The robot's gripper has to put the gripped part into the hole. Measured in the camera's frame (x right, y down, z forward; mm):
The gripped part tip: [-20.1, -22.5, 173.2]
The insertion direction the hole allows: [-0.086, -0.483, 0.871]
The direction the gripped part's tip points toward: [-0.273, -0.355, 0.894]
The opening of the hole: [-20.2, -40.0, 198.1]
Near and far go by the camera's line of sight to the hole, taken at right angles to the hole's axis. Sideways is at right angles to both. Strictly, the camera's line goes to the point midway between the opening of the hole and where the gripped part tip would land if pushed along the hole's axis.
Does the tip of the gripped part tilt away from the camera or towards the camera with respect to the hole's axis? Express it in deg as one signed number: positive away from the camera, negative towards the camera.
8
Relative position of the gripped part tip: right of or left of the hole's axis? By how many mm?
Left, 2 mm
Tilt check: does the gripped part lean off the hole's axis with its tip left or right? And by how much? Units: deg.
Left, 10°
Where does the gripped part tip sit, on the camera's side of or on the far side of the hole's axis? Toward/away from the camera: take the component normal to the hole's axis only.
Far side
